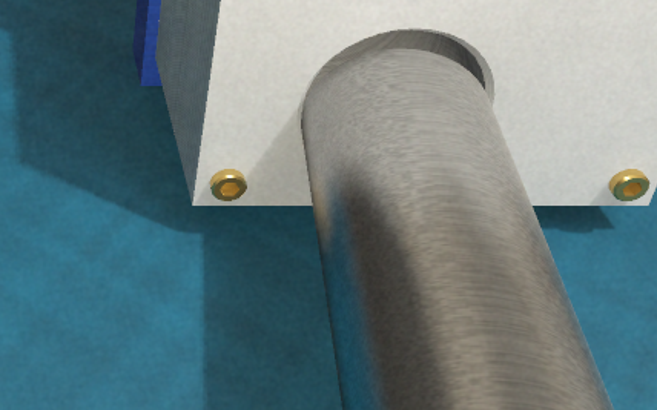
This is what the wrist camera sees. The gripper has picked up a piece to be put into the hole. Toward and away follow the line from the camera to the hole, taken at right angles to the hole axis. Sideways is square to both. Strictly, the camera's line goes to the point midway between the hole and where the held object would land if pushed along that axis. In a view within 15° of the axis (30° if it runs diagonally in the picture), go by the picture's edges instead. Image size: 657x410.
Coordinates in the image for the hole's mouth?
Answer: (394, 108)

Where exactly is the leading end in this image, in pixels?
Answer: (394, 123)

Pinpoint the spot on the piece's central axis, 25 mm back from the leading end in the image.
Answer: (423, 231)

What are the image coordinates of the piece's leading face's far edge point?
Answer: (427, 186)

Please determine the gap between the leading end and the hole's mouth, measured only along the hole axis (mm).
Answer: 3

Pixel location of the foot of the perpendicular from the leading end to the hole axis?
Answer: (400, 119)

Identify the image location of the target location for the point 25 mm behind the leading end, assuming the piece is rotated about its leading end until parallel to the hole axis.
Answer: (453, 234)

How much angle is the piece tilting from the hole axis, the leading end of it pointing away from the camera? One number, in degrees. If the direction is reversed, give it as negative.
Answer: +5.6

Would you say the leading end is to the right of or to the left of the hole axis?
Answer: Left
